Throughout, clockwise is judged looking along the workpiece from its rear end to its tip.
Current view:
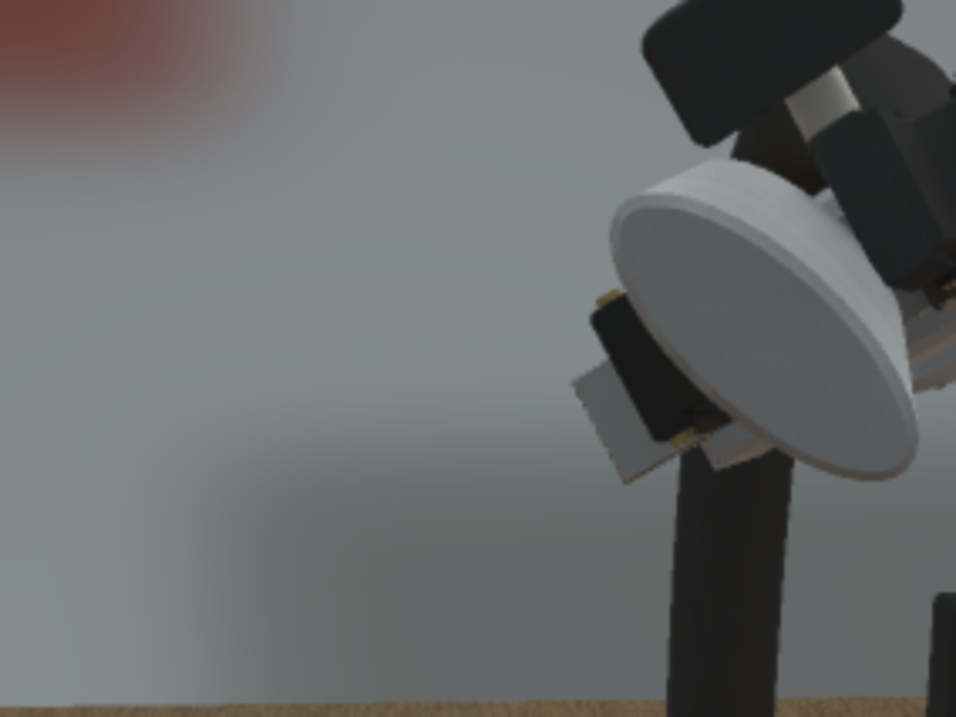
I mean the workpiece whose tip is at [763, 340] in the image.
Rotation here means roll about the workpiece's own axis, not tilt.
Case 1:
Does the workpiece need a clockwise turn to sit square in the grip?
No
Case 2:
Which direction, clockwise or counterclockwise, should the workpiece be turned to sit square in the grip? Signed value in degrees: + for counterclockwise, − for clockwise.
17.6
